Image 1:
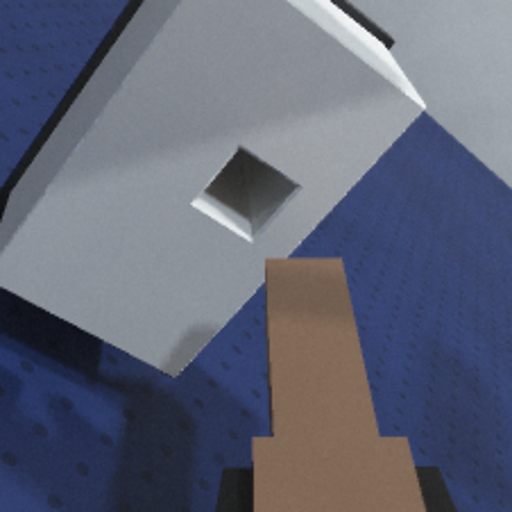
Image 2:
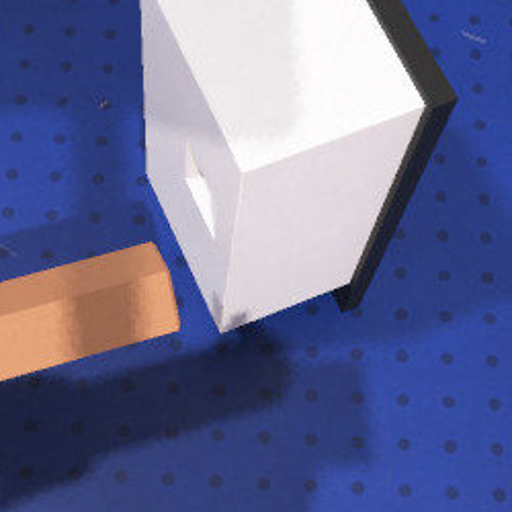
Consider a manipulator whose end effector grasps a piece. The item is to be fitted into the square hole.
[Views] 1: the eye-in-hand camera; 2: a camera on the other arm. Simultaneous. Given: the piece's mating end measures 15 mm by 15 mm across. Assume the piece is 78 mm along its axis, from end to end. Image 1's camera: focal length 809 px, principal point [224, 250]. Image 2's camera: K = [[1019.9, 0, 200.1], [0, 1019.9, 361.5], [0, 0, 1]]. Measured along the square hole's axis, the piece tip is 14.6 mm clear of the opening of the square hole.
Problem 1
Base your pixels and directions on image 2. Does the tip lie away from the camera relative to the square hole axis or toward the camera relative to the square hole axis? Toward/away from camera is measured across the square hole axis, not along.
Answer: toward

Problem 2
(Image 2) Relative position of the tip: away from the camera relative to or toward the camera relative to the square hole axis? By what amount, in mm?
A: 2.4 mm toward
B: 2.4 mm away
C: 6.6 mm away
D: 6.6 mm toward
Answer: A

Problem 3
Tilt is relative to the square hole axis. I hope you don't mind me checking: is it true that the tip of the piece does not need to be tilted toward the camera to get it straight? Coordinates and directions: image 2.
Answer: Yes

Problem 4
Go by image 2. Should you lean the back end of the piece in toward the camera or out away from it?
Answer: toward
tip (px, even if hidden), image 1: [302, 288]
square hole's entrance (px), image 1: [246, 195]
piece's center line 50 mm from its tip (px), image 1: [323, 468]
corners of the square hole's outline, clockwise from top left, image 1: [240, 149], [298, 188], [252, 239], [195, 203]
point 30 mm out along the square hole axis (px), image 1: [261, 278]
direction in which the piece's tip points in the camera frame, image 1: [0.02, -0.49, 0.87]
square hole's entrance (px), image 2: [200, 191]
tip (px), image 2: [168, 284]
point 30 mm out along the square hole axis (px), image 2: [74, 237]
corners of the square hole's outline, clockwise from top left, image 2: [187, 145], [215, 203], [212, 234], [186, 179]
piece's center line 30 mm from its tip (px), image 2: [35, 321]
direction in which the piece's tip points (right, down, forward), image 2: [0.95, -0.27, 0.12]
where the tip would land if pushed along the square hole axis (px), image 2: [228, 261]
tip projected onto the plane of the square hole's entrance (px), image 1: [292, 249]
